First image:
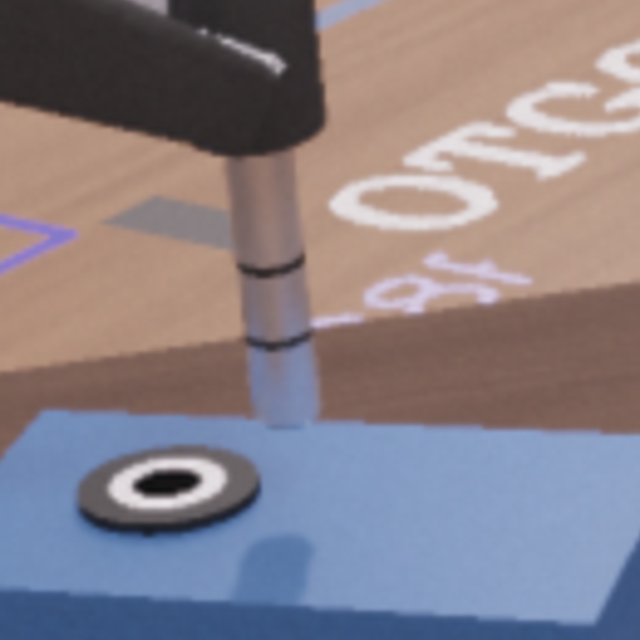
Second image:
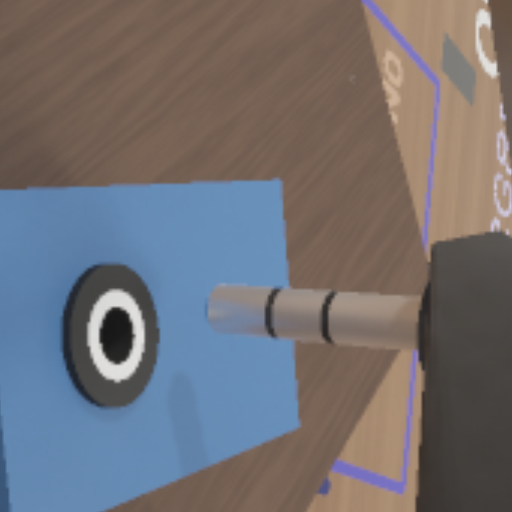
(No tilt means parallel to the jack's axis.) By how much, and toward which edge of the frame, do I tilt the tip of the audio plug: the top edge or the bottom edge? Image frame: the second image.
5° toward the bottom edge
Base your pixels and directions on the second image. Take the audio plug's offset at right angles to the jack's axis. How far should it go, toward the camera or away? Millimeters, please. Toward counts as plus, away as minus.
+11.8 mm
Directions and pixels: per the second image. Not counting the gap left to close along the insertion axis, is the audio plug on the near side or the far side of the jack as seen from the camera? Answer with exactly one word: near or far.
far
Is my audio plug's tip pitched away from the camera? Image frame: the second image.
No.
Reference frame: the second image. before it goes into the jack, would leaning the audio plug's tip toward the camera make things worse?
yes
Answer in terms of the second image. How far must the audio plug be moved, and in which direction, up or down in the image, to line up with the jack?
3.1 mm down
